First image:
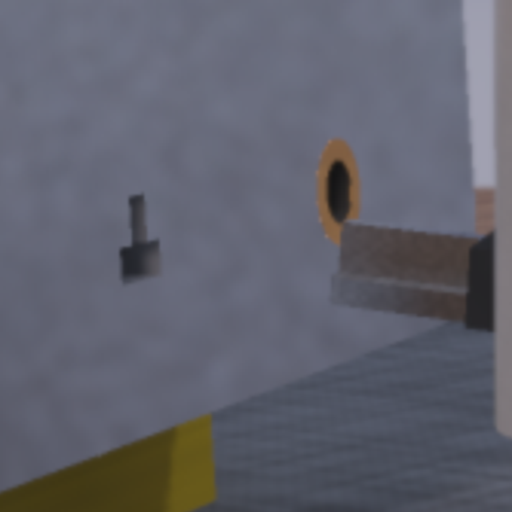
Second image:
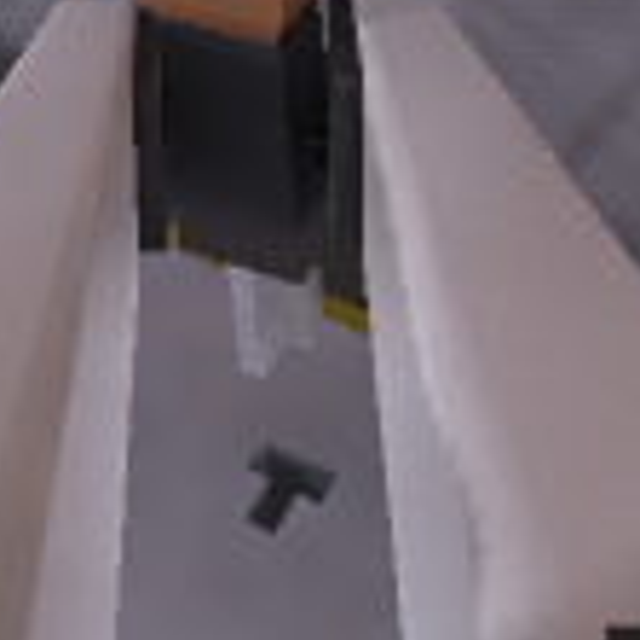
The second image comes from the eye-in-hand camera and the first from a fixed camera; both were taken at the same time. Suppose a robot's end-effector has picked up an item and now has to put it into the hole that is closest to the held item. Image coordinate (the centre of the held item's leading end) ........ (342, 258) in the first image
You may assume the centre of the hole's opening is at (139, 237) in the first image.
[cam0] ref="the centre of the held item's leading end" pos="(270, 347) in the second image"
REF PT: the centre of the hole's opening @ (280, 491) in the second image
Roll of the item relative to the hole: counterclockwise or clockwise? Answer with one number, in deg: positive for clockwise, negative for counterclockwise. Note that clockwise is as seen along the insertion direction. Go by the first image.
-3
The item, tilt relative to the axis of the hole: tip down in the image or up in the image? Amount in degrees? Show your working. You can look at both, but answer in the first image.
Tip at (342, 258)
10 mm back along its center line: (468, 274)
If it were straight, that would be at (463, 258)
The difference has a component of 16.5 px down in the image
At about 12.85 px/mm, that's 16.5 / 12.85 = 1.3 mm
Its back end leans asin(1.3 / 10) = 7° that way, so its tip points up in the image
=> 7 degrees up
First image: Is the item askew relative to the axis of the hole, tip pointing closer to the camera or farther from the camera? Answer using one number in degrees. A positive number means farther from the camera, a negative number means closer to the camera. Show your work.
If it were straight, the item would be seen about 67° from end-on
It's seen about 76° from end-on
Its back end leans 76 - 67 = 9° farther from the camera, so its tip points closer to the camera
=> -9
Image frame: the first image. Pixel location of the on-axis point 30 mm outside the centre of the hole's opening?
(490, 234)
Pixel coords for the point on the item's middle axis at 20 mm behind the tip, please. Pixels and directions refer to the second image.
(249, 145)
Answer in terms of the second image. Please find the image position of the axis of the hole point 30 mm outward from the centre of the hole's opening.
(270, 275)
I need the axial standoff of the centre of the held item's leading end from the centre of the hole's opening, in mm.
17.2
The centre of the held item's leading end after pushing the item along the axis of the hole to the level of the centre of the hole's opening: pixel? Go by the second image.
(275, 464)
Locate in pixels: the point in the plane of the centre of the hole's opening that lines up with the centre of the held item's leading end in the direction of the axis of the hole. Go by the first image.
(149, 259)
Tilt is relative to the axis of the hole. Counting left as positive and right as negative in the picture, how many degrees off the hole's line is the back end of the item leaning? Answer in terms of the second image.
2°
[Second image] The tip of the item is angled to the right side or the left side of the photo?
It is angled to the right side.
